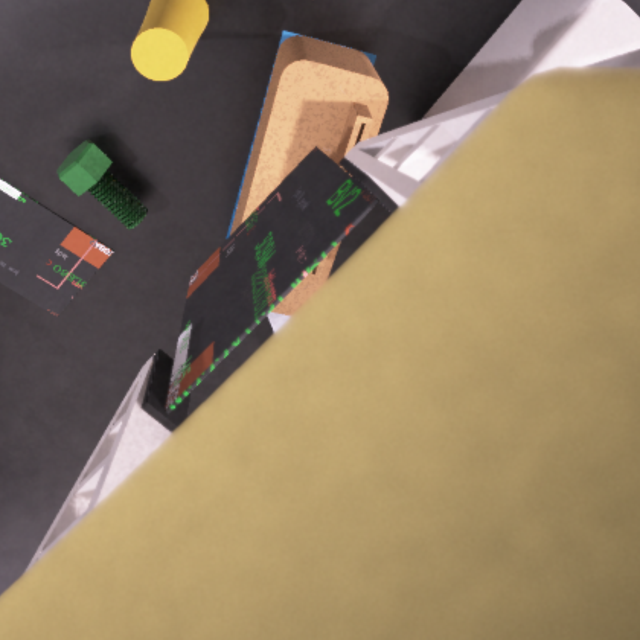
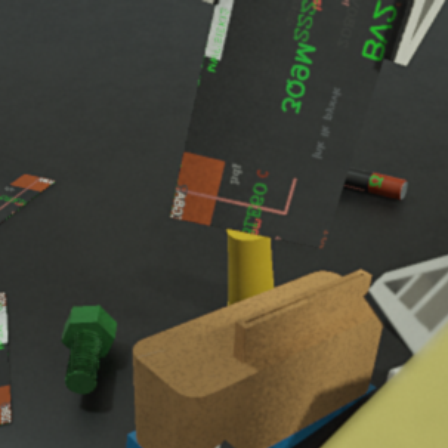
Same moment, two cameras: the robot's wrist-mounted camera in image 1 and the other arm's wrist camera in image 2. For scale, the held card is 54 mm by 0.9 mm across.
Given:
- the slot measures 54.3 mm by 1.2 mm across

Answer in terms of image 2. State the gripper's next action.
Tilt the held card's back end 10° left and 12° toward the camera, pivoting on its tip. Roll it 29° counterclockwise, as seen from its back end. Shift the held card 21.4 mm right and 15.2 mm toward the camera. Then push it straight in.
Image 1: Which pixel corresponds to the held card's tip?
(253, 213)
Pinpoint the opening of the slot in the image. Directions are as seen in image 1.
(337, 202)
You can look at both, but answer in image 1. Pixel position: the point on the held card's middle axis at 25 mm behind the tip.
(256, 232)
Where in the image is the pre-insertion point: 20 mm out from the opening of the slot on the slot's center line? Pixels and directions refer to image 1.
(344, 233)
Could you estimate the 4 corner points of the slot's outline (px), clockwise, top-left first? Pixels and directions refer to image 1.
(360, 126), (364, 127), (316, 271), (312, 271)
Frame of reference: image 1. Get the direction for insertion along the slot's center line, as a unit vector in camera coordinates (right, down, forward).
[0.04, -0.54, 0.84]
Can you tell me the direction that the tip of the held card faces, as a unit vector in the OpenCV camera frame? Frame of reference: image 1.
[0.00, -0.30, 0.95]
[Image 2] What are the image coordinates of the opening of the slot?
(307, 296)
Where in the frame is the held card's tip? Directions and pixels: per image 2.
(249, 233)
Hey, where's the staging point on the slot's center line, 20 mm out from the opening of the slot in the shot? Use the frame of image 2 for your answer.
(315, 241)
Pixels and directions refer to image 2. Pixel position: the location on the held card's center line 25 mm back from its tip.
(269, 158)
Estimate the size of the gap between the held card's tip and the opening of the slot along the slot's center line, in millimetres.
12.6 mm
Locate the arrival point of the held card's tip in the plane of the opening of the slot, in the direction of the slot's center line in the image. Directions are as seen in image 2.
(246, 267)
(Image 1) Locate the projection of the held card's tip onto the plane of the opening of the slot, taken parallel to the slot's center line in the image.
(253, 195)
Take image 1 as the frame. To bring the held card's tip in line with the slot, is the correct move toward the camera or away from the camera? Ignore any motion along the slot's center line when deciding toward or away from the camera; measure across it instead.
away
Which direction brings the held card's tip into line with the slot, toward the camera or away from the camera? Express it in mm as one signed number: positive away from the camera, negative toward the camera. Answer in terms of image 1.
5.0
